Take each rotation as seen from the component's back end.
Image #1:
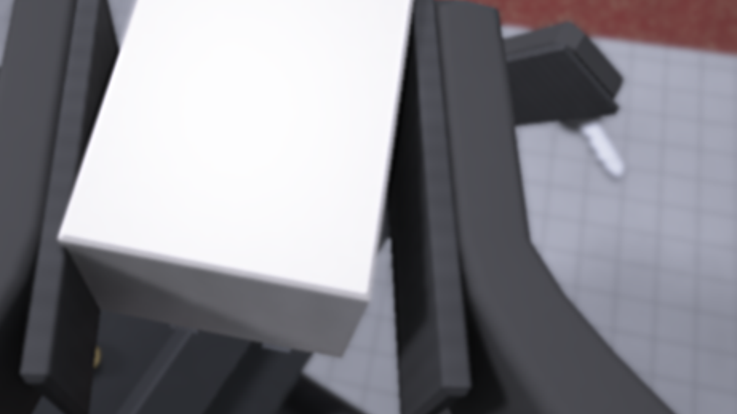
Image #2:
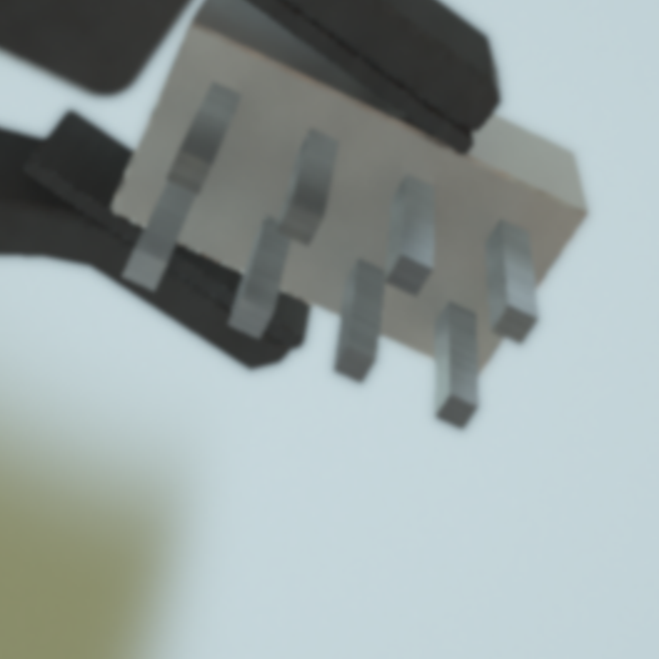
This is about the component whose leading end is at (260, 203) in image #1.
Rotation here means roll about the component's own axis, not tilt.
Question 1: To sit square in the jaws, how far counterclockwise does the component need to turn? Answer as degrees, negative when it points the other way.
10
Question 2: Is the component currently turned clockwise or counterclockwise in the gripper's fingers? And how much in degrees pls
clockwise, 10°
